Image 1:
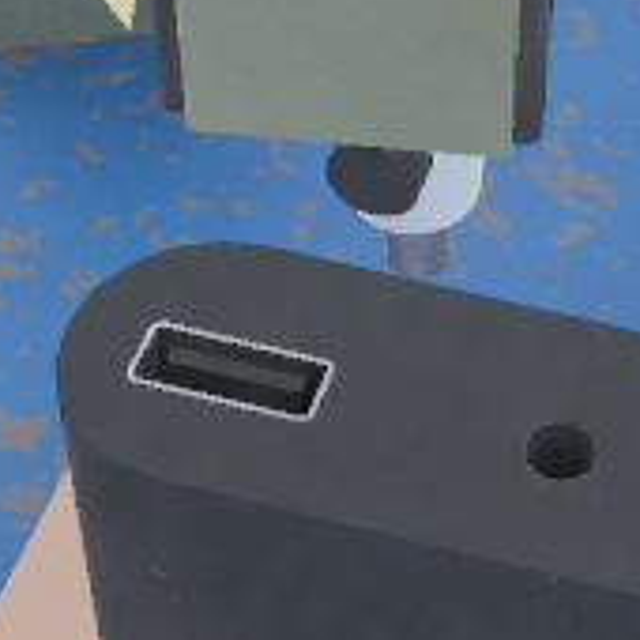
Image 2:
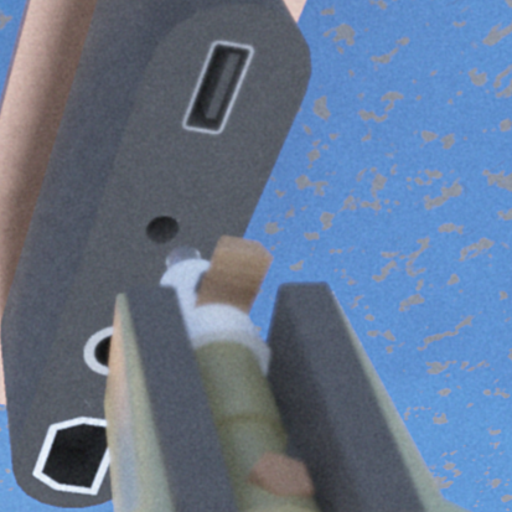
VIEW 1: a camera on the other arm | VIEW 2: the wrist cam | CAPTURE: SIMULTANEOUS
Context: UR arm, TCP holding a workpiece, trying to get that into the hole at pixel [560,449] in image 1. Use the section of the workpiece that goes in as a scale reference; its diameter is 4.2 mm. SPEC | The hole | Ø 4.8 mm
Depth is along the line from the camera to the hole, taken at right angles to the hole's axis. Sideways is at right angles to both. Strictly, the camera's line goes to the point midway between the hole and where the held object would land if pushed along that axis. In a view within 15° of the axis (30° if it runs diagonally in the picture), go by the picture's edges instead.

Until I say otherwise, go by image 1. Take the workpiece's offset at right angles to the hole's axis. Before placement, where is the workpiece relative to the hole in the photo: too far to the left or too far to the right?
It's too far to the left.
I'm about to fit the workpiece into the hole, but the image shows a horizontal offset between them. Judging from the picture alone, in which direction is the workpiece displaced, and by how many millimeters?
Left, 9.1 mm.
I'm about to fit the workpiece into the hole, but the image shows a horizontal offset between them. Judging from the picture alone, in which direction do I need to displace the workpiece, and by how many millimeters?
Right, 9.1 mm.
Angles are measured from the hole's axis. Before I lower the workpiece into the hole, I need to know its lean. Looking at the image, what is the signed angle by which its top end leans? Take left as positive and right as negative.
2.3°
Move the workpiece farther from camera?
Yes
